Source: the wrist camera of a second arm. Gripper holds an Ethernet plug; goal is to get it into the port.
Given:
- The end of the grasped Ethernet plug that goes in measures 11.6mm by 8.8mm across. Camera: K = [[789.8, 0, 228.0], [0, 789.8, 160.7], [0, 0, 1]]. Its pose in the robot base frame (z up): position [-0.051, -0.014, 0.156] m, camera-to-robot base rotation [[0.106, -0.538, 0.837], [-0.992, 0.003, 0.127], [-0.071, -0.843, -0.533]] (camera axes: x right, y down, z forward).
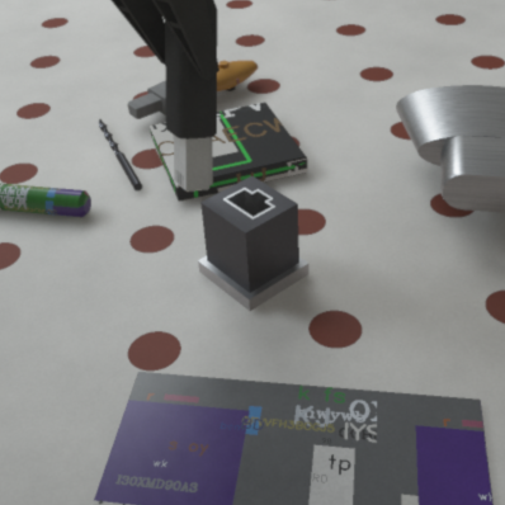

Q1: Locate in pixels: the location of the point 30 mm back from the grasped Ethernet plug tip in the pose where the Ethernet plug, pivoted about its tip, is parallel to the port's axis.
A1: [180, 89]
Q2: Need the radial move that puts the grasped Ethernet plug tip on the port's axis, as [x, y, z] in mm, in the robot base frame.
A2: [0.7, -15.8, 0.0]
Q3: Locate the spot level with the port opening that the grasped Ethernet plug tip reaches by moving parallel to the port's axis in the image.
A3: [193, 204]
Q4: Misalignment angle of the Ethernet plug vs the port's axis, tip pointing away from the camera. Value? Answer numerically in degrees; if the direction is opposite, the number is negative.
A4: -17
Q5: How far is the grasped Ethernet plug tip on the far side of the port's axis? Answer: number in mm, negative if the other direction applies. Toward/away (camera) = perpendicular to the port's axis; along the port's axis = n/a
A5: 1.9
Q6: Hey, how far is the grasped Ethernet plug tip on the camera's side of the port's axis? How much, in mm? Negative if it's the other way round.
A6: -1.9
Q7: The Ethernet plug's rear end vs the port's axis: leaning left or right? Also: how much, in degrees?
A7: right, 5°
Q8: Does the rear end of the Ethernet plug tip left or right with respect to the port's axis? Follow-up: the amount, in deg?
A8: right, 5°
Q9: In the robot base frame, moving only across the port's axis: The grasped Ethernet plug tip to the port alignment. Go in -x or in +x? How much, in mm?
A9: +x, 0.7 mm
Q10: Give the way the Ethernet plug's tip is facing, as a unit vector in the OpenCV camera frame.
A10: [-0.01, 0.97, 0.26]
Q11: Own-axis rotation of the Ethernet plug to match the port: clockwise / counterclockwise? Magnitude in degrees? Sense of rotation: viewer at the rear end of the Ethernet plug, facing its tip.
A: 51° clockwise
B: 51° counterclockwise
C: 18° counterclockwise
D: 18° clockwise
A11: C
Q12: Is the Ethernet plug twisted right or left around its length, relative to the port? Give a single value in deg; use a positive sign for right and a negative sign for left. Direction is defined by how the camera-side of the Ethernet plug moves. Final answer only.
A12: -18
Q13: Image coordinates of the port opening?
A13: [248, 202]
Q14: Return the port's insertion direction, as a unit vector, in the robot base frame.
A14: [0.00, 0.00, -1.00]
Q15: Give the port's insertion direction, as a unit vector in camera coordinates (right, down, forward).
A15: [0.07, 0.84, 0.53]
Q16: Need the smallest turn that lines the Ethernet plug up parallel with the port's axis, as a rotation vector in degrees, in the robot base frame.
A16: [-3, -18, 0]
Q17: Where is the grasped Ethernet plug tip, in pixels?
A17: [191, 185]
